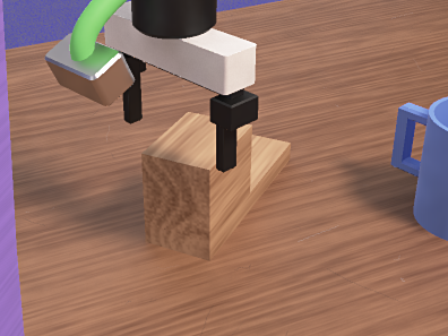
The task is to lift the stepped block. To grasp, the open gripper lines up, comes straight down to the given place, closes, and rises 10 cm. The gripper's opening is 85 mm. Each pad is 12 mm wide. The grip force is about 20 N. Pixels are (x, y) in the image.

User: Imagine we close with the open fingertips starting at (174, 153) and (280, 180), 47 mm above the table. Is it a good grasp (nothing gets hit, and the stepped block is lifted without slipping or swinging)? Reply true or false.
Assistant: true
